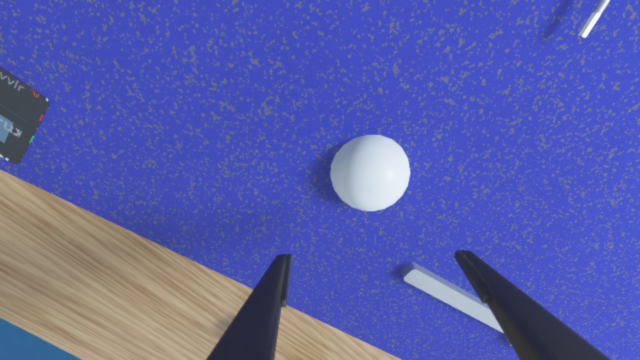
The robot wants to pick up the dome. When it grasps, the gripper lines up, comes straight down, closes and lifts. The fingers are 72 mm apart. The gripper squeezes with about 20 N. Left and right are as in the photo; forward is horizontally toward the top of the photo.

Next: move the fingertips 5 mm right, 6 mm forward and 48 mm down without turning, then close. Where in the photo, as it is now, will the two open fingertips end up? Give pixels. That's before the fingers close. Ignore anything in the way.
(306, 192) and (429, 189)

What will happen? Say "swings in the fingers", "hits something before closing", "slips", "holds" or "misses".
slips
